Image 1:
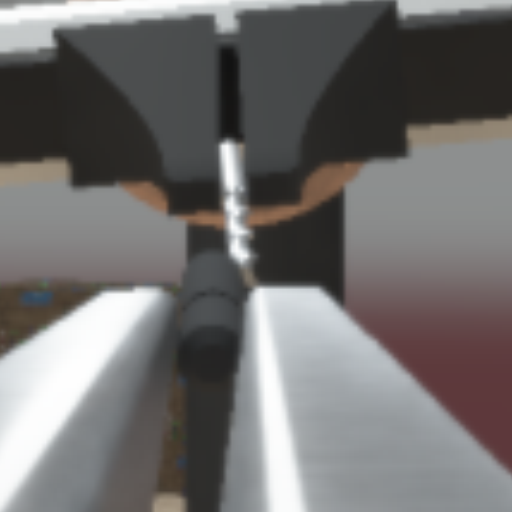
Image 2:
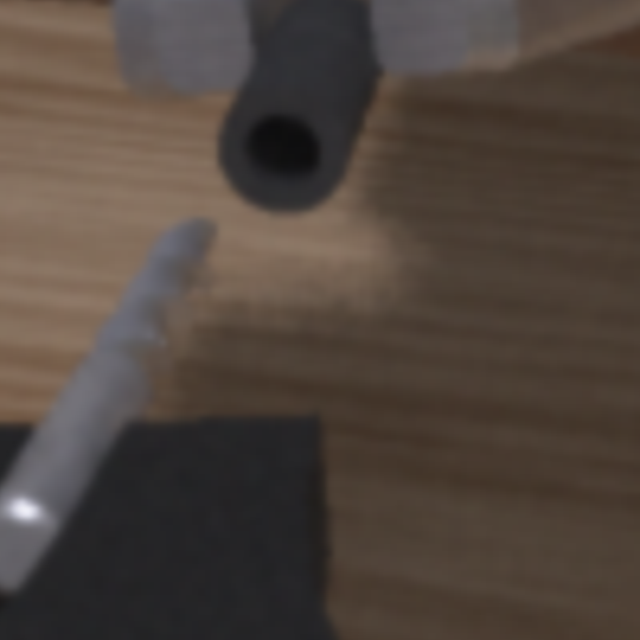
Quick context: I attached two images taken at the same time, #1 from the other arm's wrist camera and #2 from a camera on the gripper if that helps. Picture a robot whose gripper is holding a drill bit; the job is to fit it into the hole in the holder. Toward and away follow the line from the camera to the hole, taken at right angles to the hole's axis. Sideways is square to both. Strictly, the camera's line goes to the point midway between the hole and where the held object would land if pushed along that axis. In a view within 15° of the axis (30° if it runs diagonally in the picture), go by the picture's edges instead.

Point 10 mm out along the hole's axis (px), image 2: (258, 205)
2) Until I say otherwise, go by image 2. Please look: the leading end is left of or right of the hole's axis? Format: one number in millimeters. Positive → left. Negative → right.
1.7
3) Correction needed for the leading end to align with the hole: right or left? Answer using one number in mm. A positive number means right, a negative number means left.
1.7
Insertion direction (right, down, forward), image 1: [0.05, 0.17, -0.98]
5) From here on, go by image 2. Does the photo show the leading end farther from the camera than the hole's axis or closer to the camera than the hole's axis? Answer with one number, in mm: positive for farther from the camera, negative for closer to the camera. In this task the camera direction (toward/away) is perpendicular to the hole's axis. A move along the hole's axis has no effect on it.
3.6
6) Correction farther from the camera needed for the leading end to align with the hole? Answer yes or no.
No
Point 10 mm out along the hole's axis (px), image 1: (213, 253)
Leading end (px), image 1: (246, 276)
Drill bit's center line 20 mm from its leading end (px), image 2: (134, 350)
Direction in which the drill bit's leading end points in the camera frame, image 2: [-0.07, -0.30, 0.95]
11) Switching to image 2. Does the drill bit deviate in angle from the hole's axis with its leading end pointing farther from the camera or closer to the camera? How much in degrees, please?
4° farther
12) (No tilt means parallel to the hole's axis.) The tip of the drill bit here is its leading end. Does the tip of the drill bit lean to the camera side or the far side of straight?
It leans to the far side, by 4°.
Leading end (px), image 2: (193, 248)
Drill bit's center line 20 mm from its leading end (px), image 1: (238, 217)
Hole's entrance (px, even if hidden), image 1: (212, 280)
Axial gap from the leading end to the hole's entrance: 8.2 mm
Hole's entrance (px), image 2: (282, 151)
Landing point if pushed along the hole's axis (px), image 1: (247, 299)
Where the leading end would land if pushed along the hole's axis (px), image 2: (216, 201)
